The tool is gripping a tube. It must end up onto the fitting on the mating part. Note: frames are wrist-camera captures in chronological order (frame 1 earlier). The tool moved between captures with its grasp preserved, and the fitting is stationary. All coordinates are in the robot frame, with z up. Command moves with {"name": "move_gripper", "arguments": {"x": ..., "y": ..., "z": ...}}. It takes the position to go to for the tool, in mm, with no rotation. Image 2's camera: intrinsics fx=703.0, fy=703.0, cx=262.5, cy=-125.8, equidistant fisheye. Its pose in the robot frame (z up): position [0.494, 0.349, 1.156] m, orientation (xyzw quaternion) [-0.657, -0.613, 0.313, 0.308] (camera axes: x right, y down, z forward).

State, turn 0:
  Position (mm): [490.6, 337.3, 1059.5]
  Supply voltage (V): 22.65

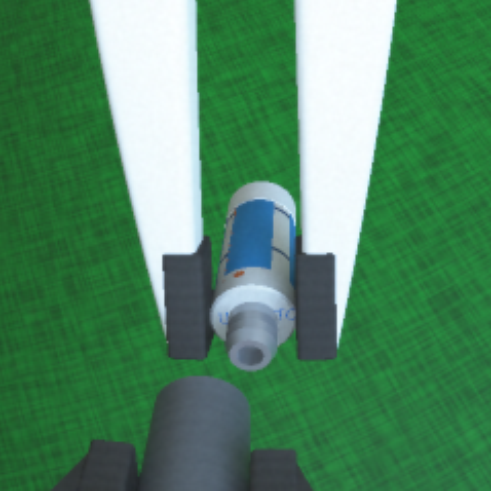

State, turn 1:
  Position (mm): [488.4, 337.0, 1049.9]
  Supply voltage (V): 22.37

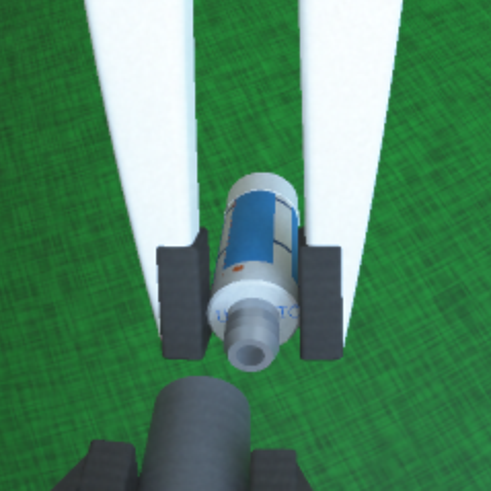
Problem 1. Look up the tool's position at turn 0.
[490.6, 337.3, 1059.5]

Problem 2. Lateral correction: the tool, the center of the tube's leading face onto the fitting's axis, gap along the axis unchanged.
{"name": "move_gripper", "arguments": {"x": 488.9, "y": 343.8, "z": 1049.9}}

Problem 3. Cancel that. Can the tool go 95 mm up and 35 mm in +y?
{"name": "move_gripper", "arguments": {"x": 488.4, "y": 372.0, "z": 1144.9}}

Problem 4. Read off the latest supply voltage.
22.37 V
